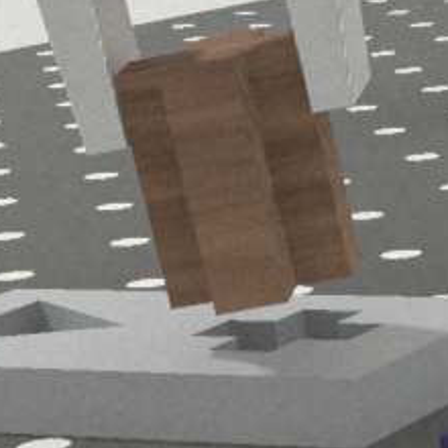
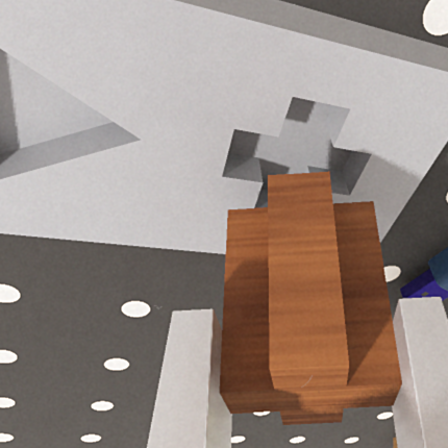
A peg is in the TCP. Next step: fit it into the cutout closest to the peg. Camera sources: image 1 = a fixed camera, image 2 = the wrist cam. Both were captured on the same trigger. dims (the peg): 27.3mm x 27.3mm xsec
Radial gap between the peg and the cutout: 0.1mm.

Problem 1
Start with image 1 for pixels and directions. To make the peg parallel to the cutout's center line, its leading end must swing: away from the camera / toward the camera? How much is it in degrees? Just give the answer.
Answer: Toward, 3 degrees
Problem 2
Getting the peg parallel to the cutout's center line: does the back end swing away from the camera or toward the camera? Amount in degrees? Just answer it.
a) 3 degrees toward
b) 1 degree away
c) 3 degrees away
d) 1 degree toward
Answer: c
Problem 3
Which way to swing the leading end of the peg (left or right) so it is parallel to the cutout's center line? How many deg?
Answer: Left, 8 degrees
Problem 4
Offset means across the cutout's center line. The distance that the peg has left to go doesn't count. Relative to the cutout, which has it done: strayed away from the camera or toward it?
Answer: toward
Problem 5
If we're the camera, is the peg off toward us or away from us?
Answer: toward us
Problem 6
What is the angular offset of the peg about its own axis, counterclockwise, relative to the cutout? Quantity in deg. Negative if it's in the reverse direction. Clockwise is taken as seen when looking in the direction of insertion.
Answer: +21
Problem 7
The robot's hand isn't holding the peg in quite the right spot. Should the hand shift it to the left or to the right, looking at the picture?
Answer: It should shift it to the right.
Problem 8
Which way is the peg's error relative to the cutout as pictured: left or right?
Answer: Left
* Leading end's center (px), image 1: [267, 283]
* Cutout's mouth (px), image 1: [287, 330]
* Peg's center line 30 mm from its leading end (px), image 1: [220, 88]
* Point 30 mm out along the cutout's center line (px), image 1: [268, 133]
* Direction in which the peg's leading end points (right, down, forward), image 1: [0.20, 0.95, 0.23]
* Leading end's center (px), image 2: [301, 223]
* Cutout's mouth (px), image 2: [297, 165]
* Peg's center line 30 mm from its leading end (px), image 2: [309, 366]
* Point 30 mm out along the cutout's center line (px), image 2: [326, 287]
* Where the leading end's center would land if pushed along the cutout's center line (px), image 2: [294, 193]
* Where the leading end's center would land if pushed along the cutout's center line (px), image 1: [272, 340]
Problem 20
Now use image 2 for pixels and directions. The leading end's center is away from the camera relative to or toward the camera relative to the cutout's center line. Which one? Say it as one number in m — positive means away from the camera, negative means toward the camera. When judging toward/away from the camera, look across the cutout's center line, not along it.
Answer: +0.007
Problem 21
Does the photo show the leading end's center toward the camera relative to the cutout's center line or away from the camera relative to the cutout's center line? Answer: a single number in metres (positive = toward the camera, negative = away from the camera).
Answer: -0.007
